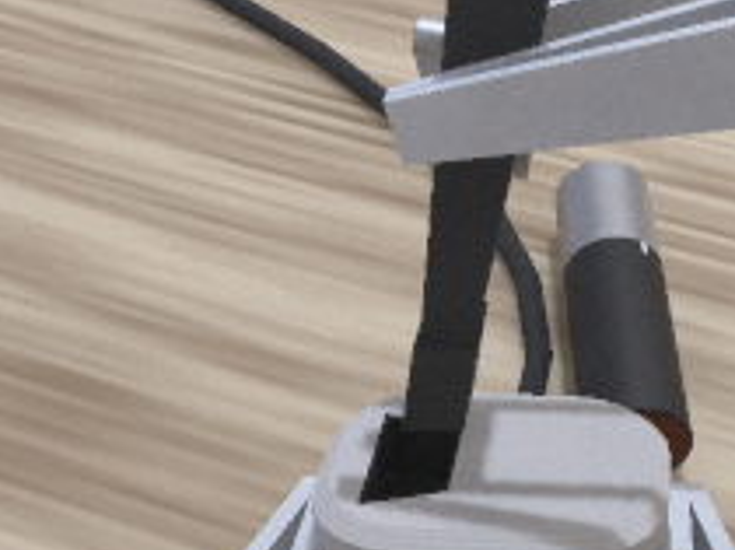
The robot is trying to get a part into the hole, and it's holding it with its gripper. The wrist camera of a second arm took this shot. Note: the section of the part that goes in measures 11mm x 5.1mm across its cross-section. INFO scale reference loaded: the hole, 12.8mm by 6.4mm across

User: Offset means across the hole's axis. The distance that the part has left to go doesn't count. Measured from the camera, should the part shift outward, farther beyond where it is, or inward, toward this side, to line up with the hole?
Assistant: Inward
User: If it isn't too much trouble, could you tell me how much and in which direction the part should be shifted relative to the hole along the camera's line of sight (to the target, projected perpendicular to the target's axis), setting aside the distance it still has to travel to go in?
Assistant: 4.6 mm toward the camera
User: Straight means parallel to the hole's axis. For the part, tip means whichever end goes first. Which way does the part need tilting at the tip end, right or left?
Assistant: Right
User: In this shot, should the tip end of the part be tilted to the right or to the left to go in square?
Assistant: It should be tilted to the right.
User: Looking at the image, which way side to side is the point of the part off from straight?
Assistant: Left
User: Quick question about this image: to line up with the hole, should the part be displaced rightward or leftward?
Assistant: It should be displaced leftward.
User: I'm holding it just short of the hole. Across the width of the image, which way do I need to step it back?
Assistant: To the left.
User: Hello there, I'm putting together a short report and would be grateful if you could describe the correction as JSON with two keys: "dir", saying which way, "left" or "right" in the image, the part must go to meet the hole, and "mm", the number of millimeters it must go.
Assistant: {"dir": "left", "mm": 2.5}
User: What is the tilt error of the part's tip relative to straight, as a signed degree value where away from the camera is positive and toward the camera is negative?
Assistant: +3°
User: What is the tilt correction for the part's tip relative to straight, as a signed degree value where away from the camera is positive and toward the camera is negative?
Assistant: -3°
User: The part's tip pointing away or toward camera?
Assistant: away
